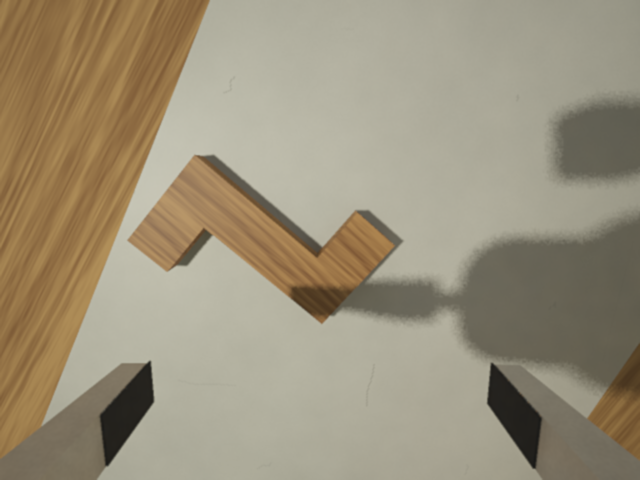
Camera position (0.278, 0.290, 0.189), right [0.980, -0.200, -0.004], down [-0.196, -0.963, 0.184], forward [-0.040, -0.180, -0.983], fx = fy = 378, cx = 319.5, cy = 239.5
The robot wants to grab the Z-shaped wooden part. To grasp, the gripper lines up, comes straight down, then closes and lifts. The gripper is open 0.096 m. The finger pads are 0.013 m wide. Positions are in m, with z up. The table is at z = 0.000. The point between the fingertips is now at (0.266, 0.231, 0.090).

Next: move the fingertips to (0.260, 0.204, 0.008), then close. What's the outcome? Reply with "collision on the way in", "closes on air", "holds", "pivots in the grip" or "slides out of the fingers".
closes on air
